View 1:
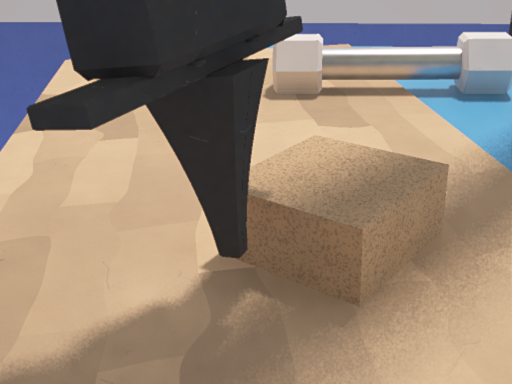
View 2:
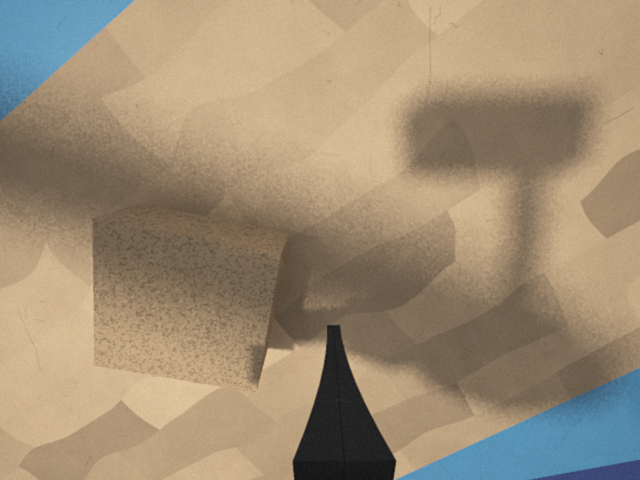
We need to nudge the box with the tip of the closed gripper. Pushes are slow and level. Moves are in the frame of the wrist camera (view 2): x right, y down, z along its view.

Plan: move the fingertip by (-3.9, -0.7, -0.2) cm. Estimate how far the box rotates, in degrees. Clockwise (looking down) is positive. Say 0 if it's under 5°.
0

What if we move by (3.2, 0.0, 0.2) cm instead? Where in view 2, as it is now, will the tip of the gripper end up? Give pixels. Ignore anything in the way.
(404, 329)

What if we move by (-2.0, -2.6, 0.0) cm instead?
(288, 270)
